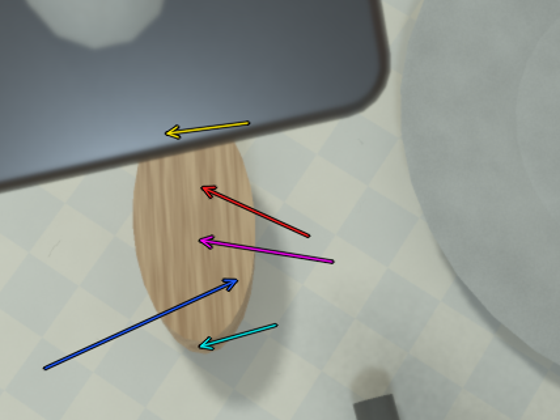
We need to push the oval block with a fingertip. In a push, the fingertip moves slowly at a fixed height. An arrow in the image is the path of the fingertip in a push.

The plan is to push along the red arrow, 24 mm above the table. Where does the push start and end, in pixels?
From (308, 236) to (203, 187)

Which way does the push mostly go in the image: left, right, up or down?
left

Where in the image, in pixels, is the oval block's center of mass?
(196, 231)

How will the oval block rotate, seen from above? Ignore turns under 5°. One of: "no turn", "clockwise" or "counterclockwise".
counterclockwise
